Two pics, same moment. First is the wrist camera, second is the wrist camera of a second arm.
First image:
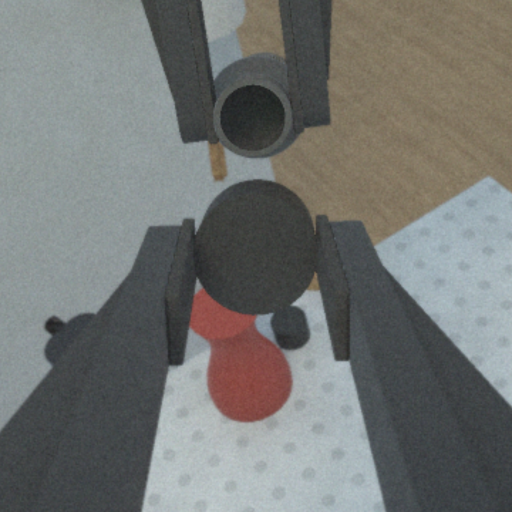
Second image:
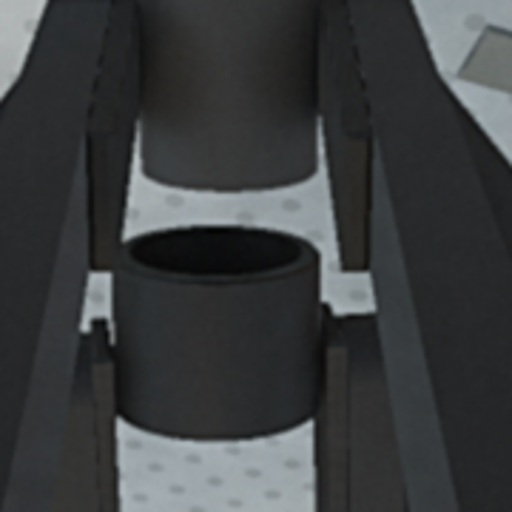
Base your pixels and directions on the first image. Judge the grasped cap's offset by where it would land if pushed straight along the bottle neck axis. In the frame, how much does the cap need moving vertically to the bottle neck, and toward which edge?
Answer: 17.6 mm, toward the top edge
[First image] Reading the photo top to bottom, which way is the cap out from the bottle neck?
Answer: Toward the bottom
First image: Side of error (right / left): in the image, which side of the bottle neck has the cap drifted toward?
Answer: Right
